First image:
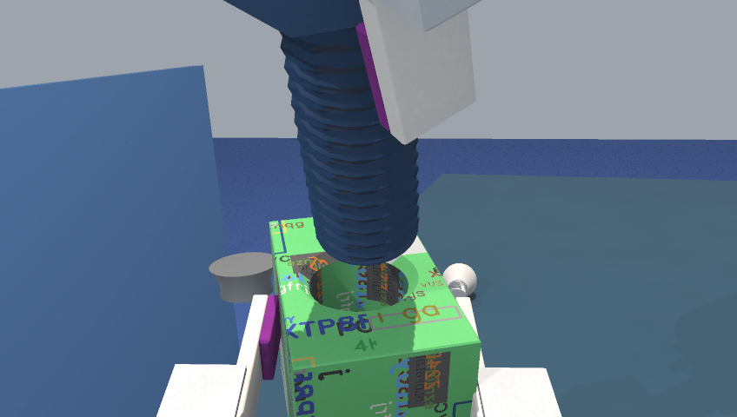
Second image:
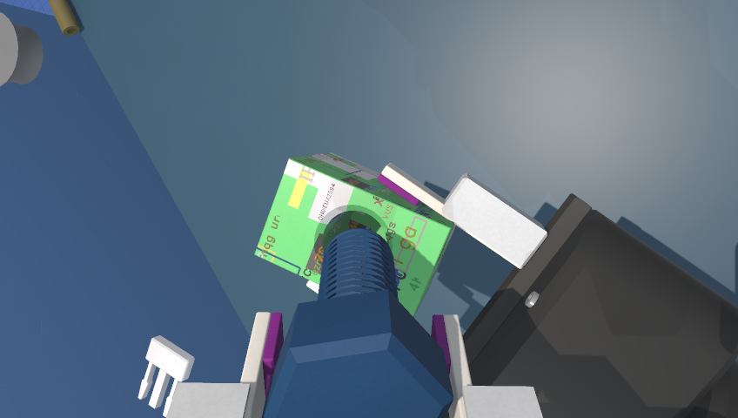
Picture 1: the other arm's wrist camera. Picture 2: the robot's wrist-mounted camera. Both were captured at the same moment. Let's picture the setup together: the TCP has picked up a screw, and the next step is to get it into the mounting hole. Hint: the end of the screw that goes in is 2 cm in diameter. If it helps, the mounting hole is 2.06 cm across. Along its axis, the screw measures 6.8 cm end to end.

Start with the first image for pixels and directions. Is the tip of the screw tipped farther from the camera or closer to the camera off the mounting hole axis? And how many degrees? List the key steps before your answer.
If it were straight, the screw would be seen about 62° from end-on
It's seen about 43° from end-on
Its rear end leans 62 - 43 = 19° closer to the camera, so its tip points farther from the camera
Final answer: farther, 19°
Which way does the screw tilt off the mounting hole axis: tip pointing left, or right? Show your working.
Tip at [367, 228]
30 mm back along its center line: [354, 95]
If it were straight, that would be at [366, 69]
The difference has a component of 12.1 px left
At about 6.24 px/mm, that's 12.1 / 6.24 = 1.9 mm
Its rear end leans asin(1.9 / 30) = 4° that way, so its tip points right
Final answer: right
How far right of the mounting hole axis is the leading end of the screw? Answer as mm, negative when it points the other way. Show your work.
Tip at [367, 228], mounting hole at [358, 275]
Gap along the axis ≈ 13.8 mm
Pushed straight in, it lands at [367, 289]
Its miss has a component of 9.0 px right
Scale that way ≈ 4.96 px/mm
Offset = 9.0 / 4.96 = 1.8 mm
Final answer: 1.8
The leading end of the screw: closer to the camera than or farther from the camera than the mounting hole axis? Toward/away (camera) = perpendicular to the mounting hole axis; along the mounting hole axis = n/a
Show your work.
The first image: tip at [367, 228], mounting hole at [358, 275]
The second image: tip at [358, 259], mounting hole at [352, 244]
Let g be the gap along the axis, d the offset away from the first image's camera, and s the offset to the right in the first image
s ≈ 1.8 mm
In the first image it looks 8.9 mm out along the axis: 0.84 g + 0.54 d = 8.9
In the second image it looks 4.2 mm across the axis (down is positive): -0.94 d - 0.34 s = 4.2
Solving: g = 13.9 mm, d = -5.1 mm
Final answer: closer
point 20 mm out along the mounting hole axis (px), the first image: [357, 187]
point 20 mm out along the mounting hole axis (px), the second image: [334, 258]
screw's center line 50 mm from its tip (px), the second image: [356, 362]
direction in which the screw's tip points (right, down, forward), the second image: [-0.01, -0.35, 0.94]
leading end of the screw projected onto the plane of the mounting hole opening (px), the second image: [369, 249]
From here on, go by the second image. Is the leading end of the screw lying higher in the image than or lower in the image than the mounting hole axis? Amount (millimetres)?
lower, 1.3 mm
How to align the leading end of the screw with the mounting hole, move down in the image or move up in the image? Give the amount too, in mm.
up, 1.3 mm
